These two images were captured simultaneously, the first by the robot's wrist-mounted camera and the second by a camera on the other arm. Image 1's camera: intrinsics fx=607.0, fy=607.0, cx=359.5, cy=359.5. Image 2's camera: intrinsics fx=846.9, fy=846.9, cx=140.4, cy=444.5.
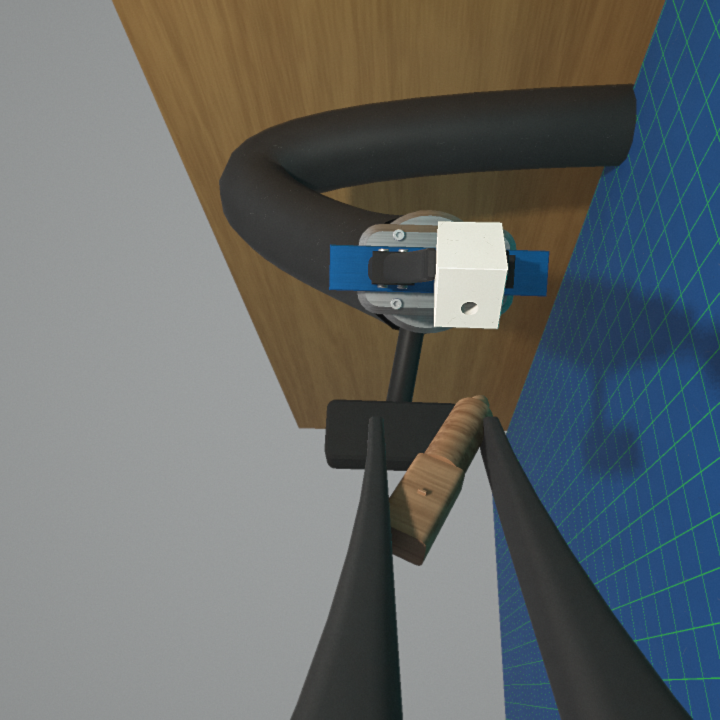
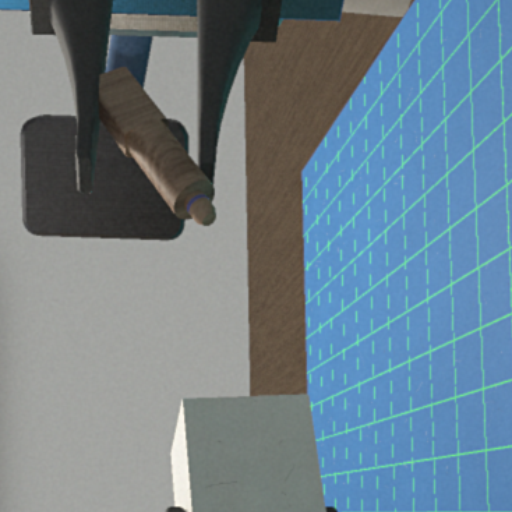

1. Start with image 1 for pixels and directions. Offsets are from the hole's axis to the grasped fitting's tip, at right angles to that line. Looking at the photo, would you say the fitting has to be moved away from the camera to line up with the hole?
Yes
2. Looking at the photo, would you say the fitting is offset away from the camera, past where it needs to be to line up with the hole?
No
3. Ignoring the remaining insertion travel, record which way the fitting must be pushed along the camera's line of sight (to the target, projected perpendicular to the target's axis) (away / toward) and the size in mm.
Away, 9.3 mm
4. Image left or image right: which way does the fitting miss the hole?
Image right
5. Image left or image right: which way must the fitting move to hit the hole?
Image left
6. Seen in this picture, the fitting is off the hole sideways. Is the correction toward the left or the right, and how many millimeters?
Toward the left, 1.6 mm
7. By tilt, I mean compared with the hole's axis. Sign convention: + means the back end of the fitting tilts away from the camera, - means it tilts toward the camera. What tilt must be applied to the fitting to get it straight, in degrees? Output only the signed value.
+14.9
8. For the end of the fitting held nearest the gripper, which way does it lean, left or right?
left
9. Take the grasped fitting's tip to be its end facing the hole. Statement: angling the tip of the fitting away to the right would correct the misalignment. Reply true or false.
false
